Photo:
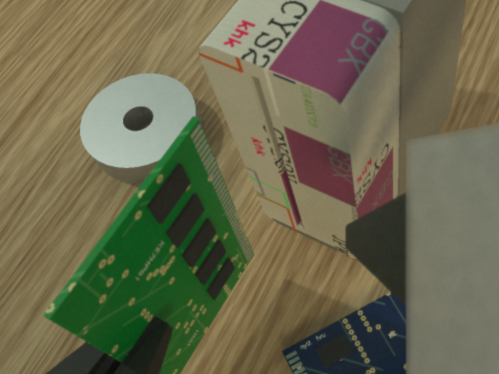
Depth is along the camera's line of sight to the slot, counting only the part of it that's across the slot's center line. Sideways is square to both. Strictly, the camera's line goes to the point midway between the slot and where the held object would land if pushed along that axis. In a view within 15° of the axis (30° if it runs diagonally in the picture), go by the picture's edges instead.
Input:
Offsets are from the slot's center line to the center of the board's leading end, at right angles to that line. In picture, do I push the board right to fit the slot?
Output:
Yes
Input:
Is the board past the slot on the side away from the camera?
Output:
No
